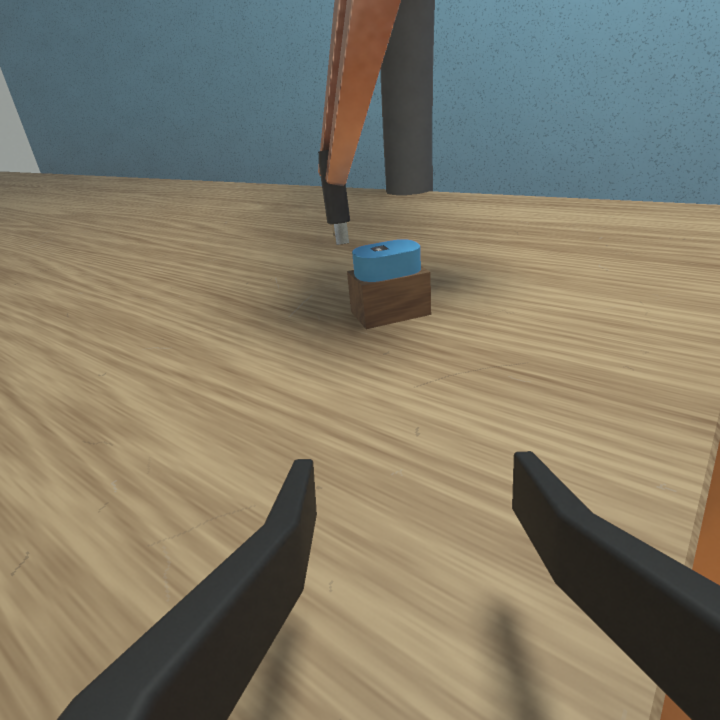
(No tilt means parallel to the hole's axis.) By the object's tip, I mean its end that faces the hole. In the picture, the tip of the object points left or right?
right
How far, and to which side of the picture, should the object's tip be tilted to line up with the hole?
2° to the left
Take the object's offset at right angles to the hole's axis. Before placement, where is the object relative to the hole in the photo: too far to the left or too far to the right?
It's too far to the left.
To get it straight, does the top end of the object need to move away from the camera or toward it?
Toward
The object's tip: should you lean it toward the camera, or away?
away
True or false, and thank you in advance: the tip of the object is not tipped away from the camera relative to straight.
True
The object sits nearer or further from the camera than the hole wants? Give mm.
Further, 15.1 mm.
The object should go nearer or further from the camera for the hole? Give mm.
Nearer, 15.1 mm.
